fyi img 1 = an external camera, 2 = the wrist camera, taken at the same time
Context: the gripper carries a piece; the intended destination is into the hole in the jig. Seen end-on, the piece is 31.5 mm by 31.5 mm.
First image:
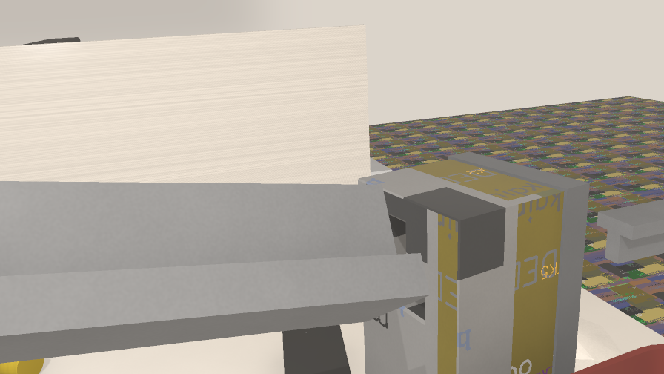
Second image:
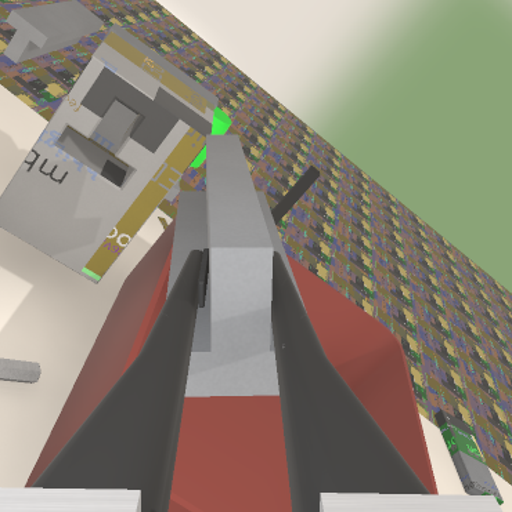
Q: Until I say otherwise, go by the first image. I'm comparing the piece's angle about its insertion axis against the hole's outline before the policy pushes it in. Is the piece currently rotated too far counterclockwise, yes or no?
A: Yes.
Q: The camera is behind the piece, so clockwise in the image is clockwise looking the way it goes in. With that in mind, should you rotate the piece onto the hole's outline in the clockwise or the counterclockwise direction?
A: Rotate it in the clockwise direction.
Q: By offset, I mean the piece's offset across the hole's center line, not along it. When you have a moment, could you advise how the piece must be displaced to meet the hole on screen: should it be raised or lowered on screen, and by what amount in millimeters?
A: Lowered, 4 mm
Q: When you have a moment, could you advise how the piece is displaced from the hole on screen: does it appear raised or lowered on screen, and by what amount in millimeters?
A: Raised, 4 mm
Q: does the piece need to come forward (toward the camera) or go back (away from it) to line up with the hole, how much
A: back, 48 mm
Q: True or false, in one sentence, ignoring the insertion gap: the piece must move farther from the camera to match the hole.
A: True, it must move farther from the camera.
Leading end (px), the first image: (383, 249)
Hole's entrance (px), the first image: (394, 261)
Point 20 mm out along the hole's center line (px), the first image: (345, 275)
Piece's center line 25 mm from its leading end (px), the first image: (294, 253)
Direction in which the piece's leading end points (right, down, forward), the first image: [0.89, 0.01, 0.45]
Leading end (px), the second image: (221, 176)
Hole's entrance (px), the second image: (107, 138)
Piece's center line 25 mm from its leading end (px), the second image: (224, 192)
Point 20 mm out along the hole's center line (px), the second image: (98, 157)
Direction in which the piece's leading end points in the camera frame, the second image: [-0.05, -0.31, 0.95]
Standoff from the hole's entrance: 31 mm
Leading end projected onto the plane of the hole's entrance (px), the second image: (223, 146)
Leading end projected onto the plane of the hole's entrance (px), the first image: (473, 223)
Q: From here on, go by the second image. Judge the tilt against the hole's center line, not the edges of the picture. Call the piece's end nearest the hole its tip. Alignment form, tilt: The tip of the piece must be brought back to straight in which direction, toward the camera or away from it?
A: The tip must be brought back 11° toward the camera.
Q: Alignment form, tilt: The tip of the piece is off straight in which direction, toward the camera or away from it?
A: The tip is off straight by 11° away from the camera.
